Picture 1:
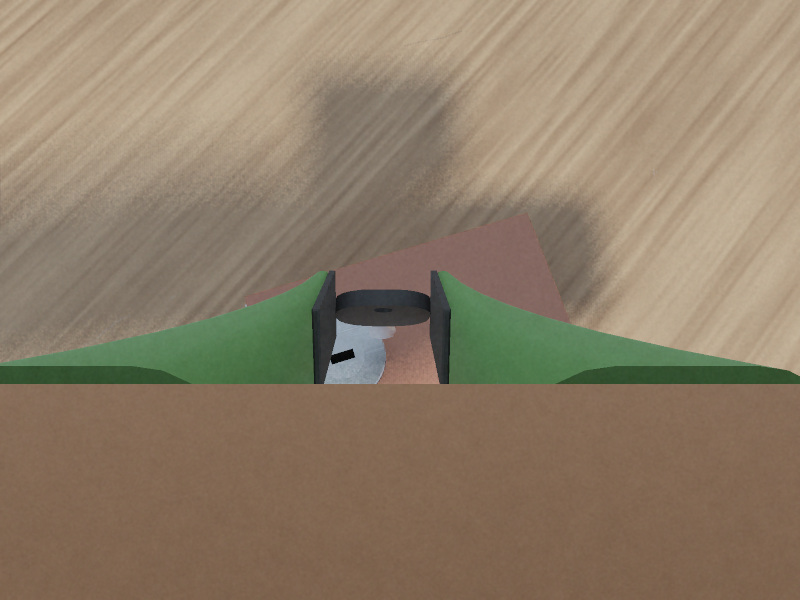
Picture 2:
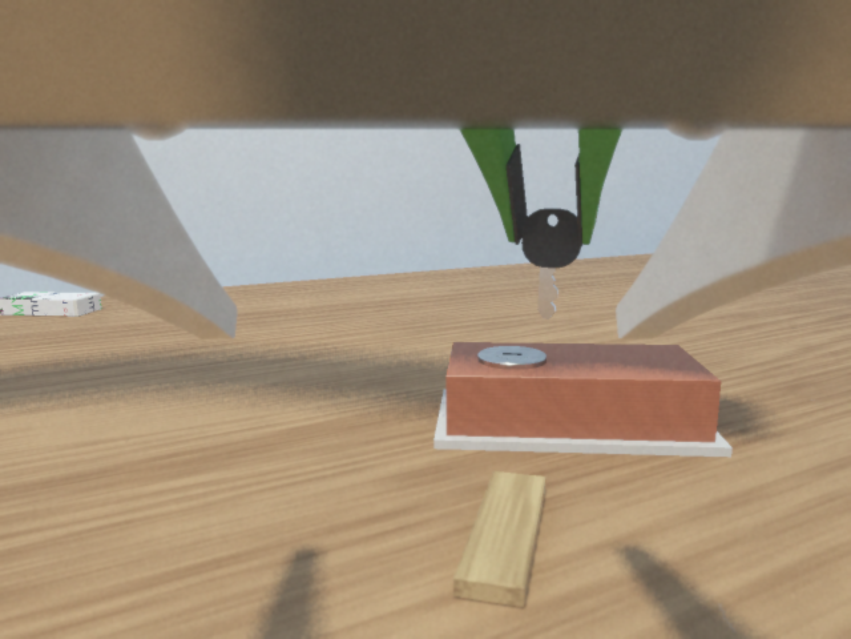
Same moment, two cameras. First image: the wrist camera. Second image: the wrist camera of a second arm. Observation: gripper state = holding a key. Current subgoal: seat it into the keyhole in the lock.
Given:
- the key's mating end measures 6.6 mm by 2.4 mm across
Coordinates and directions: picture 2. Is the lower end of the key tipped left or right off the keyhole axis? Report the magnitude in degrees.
Left, 1°
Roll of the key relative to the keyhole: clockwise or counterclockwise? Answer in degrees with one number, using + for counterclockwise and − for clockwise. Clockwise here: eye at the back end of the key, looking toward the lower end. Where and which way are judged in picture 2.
-17
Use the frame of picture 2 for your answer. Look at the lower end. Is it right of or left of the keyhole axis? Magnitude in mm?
Right, 12.0 mm
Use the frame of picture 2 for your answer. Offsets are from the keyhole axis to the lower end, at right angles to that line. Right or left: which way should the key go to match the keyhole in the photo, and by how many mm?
Left, 12.0 mm
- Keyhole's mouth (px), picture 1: (342, 356)
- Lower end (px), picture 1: (381, 334)
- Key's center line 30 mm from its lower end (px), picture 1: (383, 307)
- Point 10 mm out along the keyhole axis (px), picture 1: (339, 351)
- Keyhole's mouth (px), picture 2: (512, 354)
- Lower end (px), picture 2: (546, 318)
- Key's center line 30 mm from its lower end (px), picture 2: (551, 233)
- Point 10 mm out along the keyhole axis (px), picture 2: (512, 327)
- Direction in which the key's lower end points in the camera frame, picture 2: [-0.02, 0.98, 0.22]
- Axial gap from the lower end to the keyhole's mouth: 13.2 mm
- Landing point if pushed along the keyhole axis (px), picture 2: (545, 354)
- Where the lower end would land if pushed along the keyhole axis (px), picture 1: (382, 342)
